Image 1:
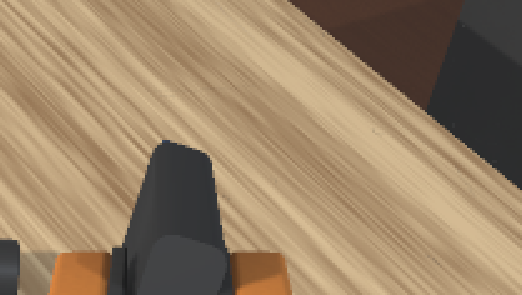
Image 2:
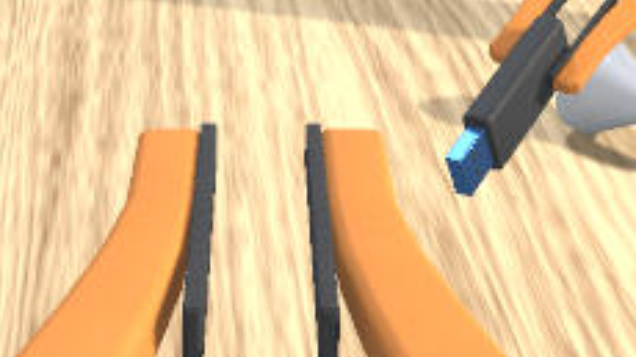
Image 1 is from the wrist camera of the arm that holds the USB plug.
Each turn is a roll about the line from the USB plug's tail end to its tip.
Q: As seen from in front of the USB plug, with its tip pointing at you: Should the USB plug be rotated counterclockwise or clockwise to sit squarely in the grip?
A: Clockwise
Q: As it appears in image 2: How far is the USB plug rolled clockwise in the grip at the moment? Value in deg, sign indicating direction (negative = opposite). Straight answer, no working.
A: -17.7
